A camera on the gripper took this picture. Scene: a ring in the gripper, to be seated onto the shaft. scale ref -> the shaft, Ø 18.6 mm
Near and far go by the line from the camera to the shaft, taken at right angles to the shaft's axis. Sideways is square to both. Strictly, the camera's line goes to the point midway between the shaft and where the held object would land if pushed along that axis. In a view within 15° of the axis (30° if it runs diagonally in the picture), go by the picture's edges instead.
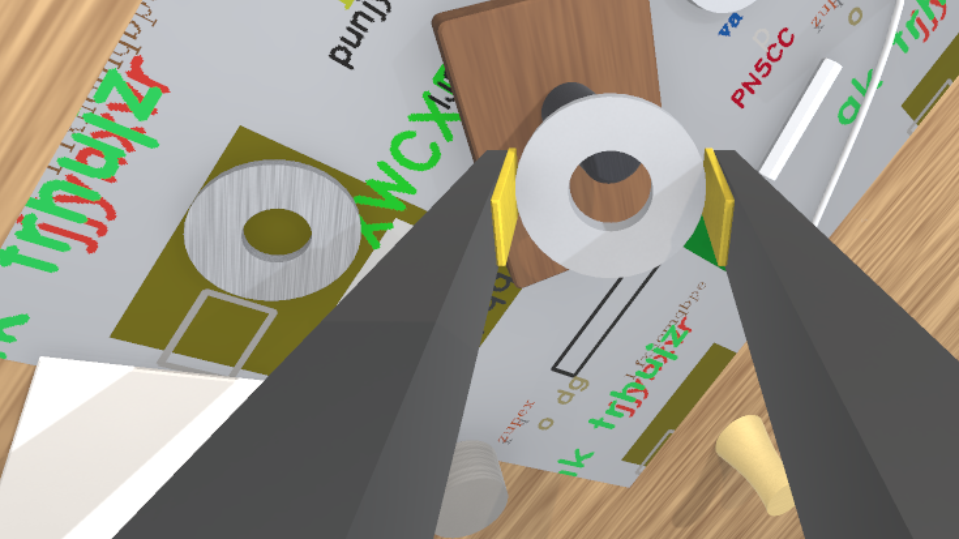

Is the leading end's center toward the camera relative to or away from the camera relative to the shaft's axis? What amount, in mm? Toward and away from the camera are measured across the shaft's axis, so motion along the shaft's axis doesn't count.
3.3 mm toward

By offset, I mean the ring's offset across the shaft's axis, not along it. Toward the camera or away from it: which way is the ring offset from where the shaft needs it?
Toward

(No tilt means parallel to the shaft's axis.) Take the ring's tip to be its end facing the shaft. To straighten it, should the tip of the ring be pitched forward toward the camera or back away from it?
The tip should be pitched forward toward the camera.

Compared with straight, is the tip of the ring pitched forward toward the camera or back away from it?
The tip is pitched back away from the camera.

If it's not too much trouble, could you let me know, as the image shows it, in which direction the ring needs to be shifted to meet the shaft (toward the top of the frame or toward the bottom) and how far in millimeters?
Toward the top of the frame, 6.7 mm

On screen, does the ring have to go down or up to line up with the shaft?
Up
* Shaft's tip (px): (617, 154)
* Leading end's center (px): (610, 184)
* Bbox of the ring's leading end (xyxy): [519, 93, 701, 267]
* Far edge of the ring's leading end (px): (667, 248)
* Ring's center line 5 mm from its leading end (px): (610, 191)
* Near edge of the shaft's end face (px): (599, 136)
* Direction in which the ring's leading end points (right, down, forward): [0.00, -0.29, 0.96]
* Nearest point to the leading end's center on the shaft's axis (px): (637, 172)
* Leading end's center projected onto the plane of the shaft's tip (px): (591, 165)
